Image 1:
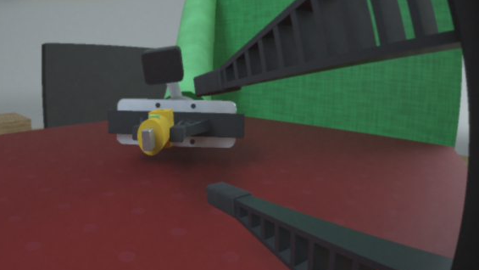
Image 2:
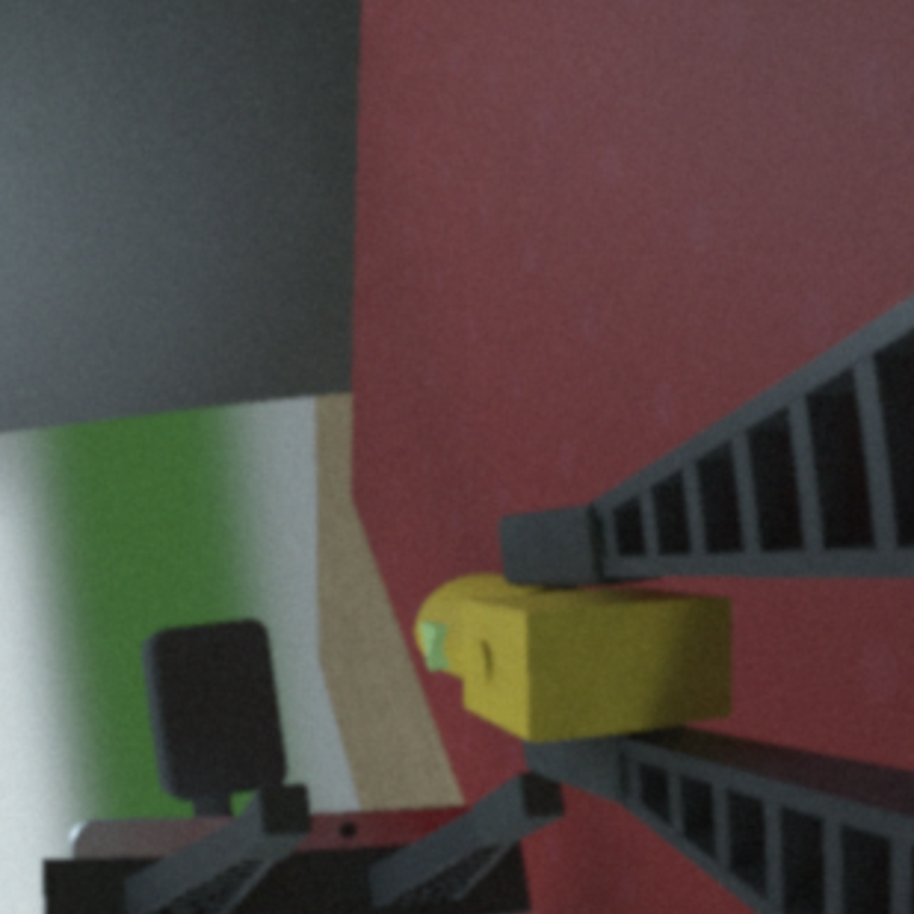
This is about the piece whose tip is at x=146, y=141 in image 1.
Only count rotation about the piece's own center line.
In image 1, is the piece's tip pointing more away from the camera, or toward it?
toward

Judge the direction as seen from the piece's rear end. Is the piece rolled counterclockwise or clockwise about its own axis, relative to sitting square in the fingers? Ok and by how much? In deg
clockwise, 4°
